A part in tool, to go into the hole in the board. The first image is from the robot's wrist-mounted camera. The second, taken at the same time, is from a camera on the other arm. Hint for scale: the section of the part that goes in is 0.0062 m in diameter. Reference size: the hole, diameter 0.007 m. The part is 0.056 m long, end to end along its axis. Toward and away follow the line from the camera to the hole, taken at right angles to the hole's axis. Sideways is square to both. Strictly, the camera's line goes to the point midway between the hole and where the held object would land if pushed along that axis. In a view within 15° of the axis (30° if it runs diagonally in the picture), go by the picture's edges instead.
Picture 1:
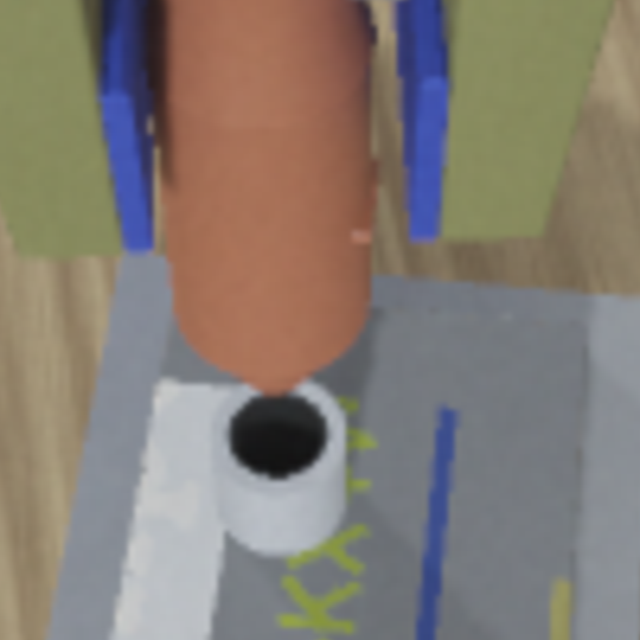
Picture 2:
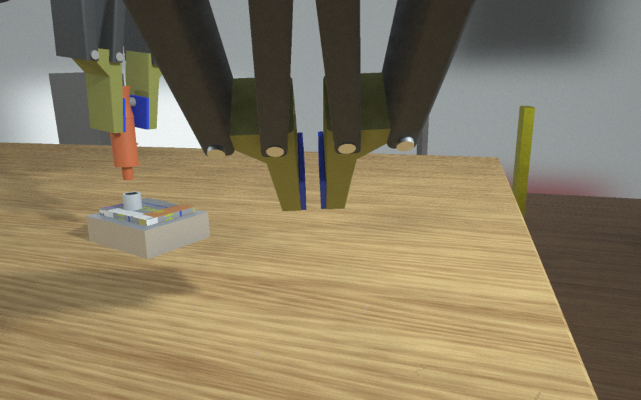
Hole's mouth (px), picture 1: (278, 434)
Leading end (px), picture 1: (274, 359)
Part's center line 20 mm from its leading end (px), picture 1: (266, 202)
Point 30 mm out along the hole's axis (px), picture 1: (266, 207)
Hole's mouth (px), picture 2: (131, 193)
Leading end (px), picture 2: (128, 179)
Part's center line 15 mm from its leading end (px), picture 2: (125, 155)
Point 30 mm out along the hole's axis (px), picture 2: (125, 145)
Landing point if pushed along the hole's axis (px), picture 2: (130, 193)
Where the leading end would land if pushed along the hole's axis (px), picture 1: (277, 420)

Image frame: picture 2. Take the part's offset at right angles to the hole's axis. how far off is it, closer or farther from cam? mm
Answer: farther, 1 mm
